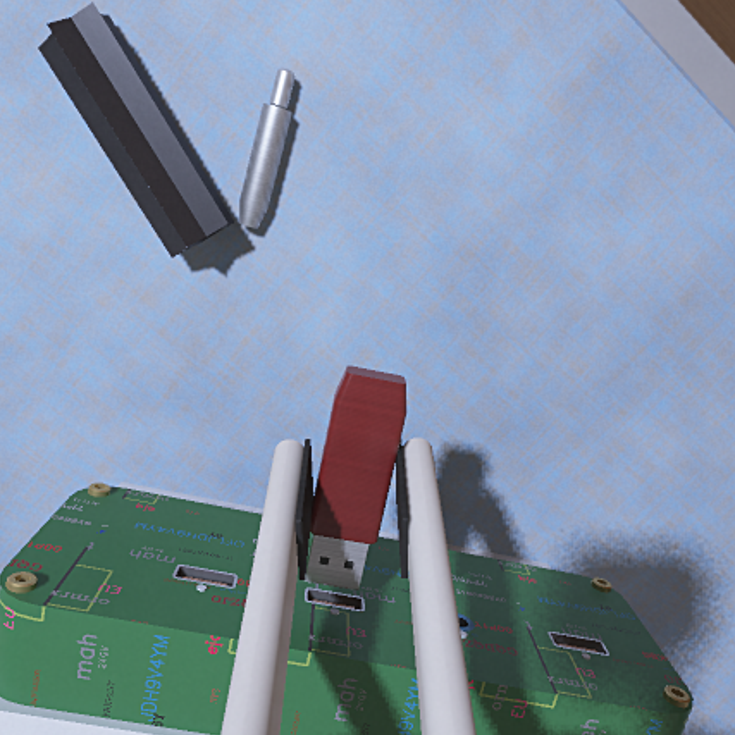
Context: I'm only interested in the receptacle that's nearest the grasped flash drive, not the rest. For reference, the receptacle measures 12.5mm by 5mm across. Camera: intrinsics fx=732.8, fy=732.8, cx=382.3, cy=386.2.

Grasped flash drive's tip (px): (331, 581)
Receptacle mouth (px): (334, 599)
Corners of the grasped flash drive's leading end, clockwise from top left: (304, 571), (358, 580), (359, 591), (303, 582)
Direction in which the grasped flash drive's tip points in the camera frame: [-0.21, 0.95, 0.23]
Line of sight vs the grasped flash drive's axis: 61°
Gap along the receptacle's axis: 6.6 mm
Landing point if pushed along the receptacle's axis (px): (325, 607)
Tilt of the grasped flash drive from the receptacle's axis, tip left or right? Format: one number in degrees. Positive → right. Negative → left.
1
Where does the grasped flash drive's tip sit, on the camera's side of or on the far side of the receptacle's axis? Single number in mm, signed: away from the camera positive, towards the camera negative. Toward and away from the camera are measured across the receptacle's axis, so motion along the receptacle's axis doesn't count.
-4.3
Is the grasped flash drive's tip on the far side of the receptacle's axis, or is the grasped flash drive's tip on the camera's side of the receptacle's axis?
Camera's side
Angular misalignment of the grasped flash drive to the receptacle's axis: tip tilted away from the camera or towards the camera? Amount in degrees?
0°
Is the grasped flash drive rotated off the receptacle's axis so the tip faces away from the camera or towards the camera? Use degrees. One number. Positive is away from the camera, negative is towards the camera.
0
